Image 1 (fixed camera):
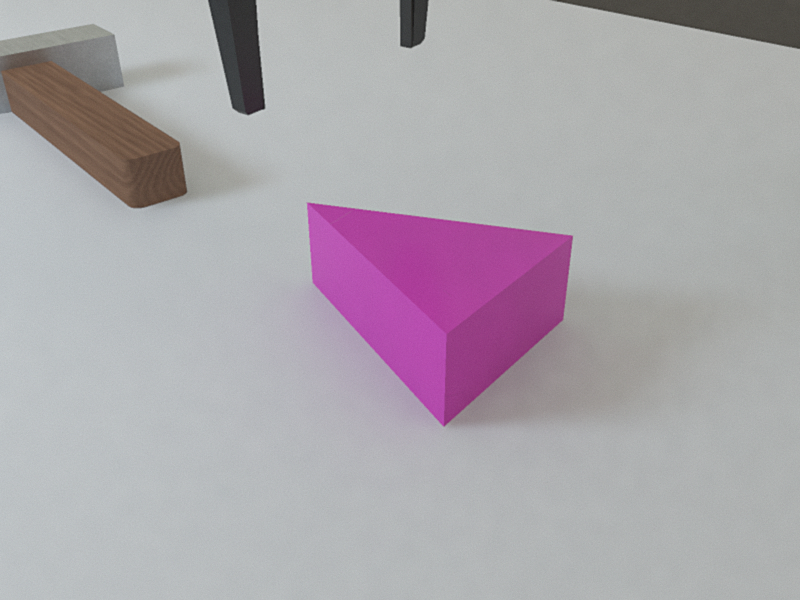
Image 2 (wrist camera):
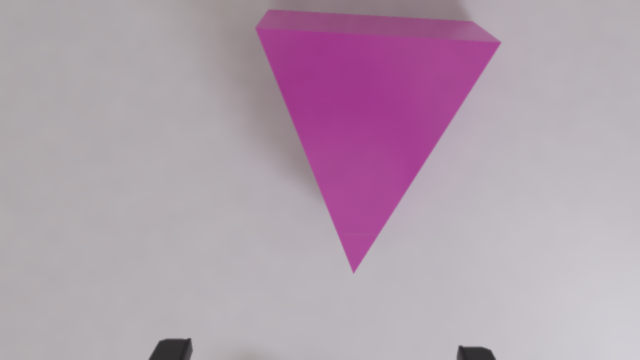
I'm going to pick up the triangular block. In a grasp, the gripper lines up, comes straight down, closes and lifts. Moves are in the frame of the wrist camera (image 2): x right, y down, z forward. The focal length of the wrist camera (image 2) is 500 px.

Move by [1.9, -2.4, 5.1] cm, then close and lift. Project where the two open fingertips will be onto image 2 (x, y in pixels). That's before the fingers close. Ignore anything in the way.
[280, 230] and [469, 235]

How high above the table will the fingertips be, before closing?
1.4 cm

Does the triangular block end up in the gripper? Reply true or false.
true
